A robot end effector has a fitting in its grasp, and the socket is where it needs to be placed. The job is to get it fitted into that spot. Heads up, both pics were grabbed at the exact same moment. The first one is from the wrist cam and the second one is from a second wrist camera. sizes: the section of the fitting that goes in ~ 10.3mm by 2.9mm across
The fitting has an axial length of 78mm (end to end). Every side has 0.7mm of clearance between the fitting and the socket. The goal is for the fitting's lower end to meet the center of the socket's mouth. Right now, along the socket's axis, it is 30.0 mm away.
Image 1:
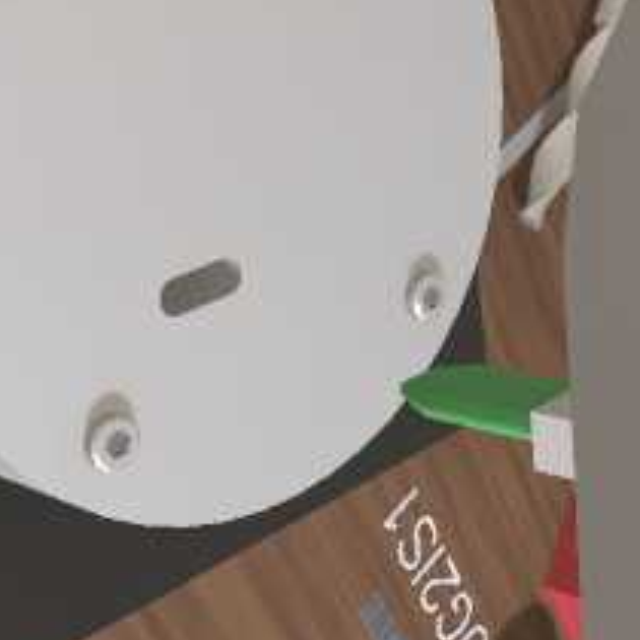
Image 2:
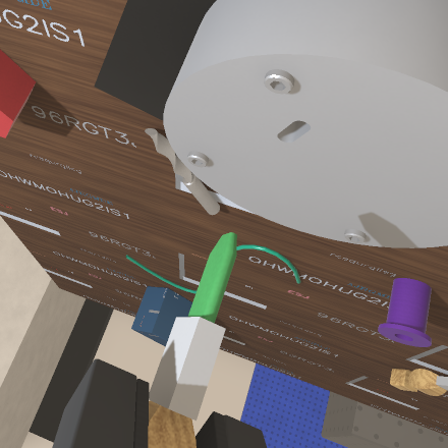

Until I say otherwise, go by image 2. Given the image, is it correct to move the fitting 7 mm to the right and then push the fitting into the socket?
Not yet. Tilt the fitting's tail end 3° nearer to the camera, pivoting on its leading end. Twist it 3° anticlockwise, as seen from its tail end. Then make that move, and slide it straight in.

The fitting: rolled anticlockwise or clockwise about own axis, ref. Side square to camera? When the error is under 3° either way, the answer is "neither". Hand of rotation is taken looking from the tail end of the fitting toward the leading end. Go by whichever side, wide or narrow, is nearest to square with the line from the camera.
Clockwise
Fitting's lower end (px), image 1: (417, 382)
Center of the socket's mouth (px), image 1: (201, 286)
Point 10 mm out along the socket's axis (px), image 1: (261, 300)
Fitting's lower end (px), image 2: (229, 235)
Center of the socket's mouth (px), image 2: (293, 132)
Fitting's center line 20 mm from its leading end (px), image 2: (199, 324)
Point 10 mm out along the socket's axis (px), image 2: (283, 167)
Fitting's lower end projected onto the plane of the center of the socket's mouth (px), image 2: (265, 124)
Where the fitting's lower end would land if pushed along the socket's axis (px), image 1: (226, 333)
